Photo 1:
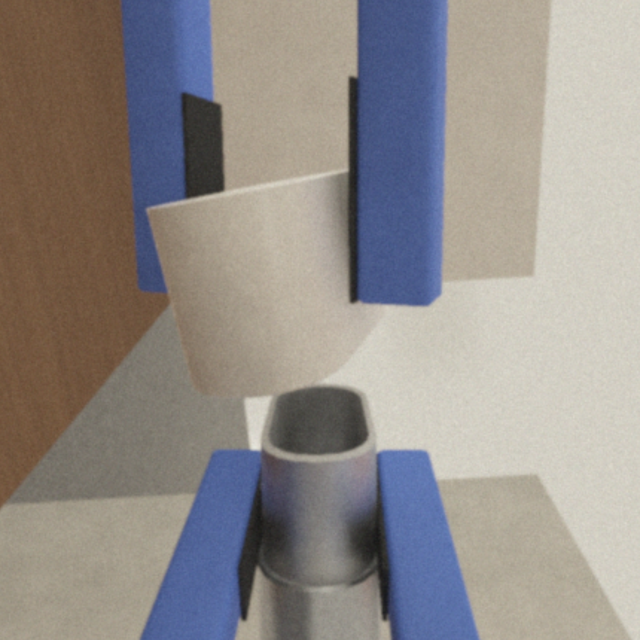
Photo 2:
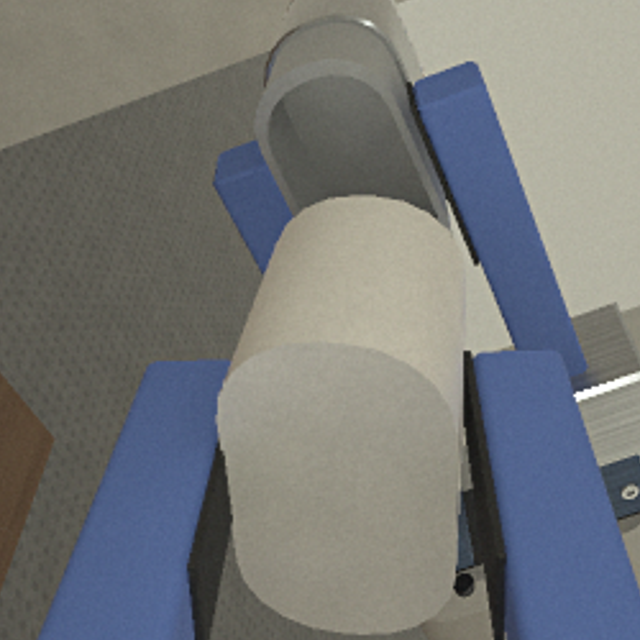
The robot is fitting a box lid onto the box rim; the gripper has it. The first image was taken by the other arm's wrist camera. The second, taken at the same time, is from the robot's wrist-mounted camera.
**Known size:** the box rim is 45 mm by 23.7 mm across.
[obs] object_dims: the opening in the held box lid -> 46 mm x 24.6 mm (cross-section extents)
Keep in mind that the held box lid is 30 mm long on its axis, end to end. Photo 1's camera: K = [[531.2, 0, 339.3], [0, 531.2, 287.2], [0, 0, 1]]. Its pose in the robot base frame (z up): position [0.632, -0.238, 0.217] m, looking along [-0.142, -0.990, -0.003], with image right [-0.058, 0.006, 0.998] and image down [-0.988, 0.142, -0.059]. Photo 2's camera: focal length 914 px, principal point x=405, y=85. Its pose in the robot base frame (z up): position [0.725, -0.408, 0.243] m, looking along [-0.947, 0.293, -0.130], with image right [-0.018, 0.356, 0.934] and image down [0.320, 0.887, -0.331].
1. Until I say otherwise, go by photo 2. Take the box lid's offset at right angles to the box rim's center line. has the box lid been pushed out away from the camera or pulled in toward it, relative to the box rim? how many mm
pushed out away from the camera, 15 mm
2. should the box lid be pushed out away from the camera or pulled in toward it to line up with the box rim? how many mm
pulled in toward the camera, 15 mm
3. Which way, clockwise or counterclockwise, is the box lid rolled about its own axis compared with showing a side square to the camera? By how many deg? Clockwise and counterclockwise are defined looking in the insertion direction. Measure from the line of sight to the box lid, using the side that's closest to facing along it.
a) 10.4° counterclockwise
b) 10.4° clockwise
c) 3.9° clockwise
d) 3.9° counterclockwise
a
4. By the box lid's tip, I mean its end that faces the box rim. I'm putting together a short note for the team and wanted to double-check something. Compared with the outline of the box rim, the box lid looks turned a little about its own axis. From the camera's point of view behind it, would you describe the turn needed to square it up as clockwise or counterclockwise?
Counterclockwise
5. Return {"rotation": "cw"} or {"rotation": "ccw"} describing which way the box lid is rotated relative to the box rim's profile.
{"rotation": "cw"}
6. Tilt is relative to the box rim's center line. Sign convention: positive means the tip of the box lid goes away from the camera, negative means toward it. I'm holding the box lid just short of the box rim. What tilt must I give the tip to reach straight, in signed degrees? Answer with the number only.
8.5
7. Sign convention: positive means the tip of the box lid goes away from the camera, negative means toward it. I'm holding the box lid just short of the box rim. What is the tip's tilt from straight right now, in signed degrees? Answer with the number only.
-8.5
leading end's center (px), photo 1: x=300, y=340
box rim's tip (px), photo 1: x=318, y=415
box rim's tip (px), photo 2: x=356, y=186
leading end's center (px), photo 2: x=372, y=334
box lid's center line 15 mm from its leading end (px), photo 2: x=357, y=410
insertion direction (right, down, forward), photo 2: [-0.03, -0.30, 0.95]
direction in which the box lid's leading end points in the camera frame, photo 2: [0.10, -0.43, 0.90]
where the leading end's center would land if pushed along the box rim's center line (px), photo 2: x=372, y=266
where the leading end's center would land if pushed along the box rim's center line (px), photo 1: x=301, y=444
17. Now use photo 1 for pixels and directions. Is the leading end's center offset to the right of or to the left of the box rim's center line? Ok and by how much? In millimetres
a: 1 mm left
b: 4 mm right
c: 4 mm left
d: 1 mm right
c
